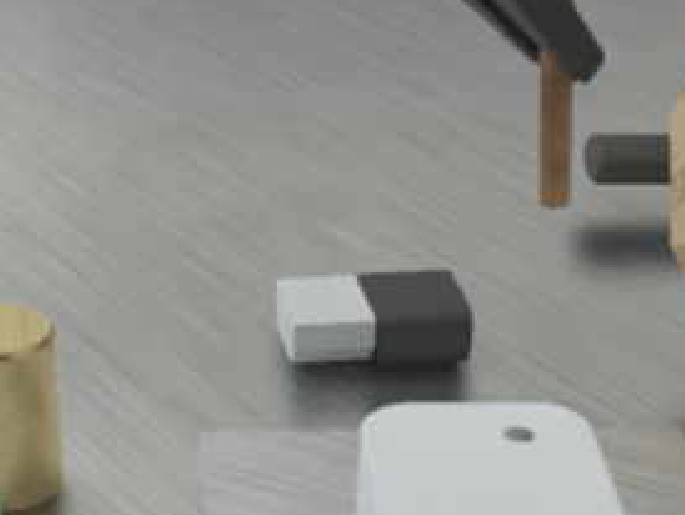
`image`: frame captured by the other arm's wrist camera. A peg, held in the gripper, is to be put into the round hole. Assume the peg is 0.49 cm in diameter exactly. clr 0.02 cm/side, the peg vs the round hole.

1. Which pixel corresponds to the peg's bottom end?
(554,204)
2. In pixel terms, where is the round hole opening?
(520,434)
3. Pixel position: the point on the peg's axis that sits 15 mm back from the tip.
(556,105)
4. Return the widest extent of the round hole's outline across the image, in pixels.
32 px
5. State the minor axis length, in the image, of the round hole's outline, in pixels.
16 px
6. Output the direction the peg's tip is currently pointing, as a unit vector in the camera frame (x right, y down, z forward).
[0.07, 0.83, 0.56]
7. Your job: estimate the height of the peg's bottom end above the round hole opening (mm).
41.3 mm
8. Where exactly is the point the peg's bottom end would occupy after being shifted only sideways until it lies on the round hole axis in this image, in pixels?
(547,197)
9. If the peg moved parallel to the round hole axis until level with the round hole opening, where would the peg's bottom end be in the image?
(525,442)
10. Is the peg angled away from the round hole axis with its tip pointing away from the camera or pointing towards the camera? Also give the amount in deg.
Towards, 1°
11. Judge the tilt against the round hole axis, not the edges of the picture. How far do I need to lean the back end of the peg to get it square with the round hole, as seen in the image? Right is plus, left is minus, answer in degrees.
6°
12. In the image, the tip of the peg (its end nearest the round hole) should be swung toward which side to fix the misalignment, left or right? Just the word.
left
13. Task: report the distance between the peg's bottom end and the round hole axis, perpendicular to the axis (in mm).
2.6 mm
